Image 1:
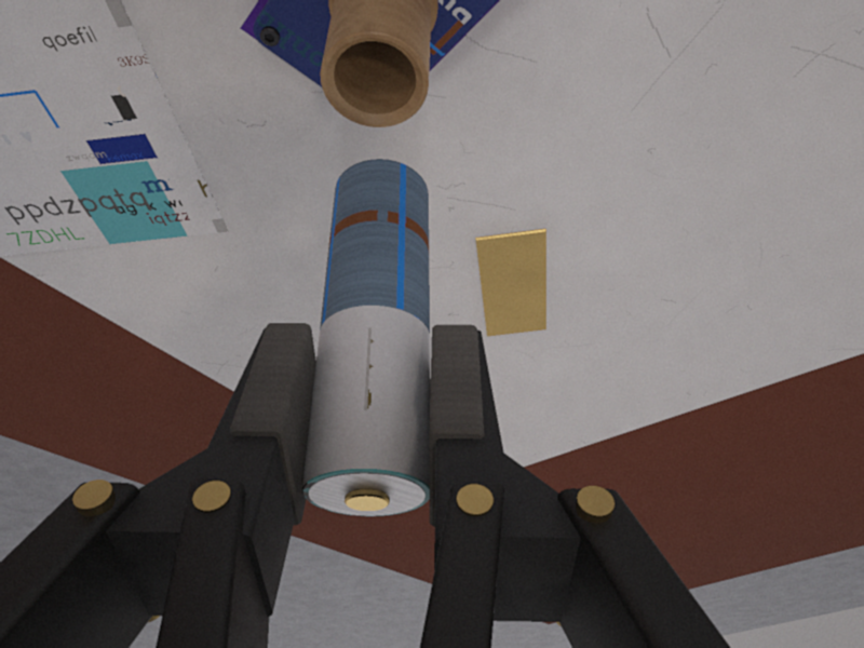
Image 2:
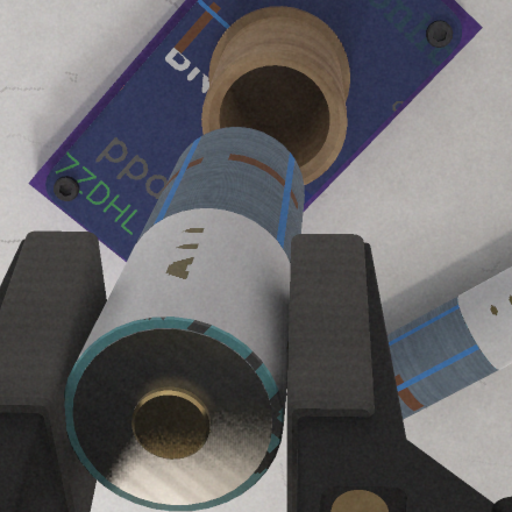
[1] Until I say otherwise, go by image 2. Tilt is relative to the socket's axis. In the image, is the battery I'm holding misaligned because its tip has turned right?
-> Yes
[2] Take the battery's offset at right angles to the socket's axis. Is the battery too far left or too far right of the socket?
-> left
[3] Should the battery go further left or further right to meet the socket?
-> right
